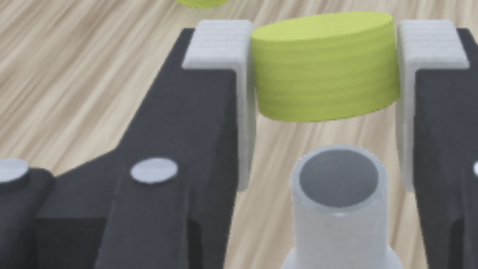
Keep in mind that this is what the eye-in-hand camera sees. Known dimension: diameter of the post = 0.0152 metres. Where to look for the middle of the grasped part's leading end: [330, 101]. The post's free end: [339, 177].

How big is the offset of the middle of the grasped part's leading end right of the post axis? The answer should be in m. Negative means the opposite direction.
-0.0010

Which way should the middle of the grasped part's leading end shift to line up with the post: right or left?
right

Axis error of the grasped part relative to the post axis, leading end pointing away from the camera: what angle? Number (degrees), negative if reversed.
-26

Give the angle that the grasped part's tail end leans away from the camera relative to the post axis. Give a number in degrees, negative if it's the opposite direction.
26

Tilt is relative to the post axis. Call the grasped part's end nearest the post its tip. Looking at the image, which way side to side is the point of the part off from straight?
Right

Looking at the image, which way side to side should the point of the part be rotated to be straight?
Left

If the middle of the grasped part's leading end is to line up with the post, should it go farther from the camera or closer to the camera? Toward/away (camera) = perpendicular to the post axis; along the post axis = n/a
closer

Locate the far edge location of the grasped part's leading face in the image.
[333, 85]

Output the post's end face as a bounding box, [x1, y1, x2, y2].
[290, 143, 387, 214]

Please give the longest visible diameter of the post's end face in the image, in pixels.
97 px

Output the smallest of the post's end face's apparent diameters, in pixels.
71 px

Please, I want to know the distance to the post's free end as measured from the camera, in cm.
14.5 cm

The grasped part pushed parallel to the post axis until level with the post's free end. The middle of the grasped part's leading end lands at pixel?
[332, 173]
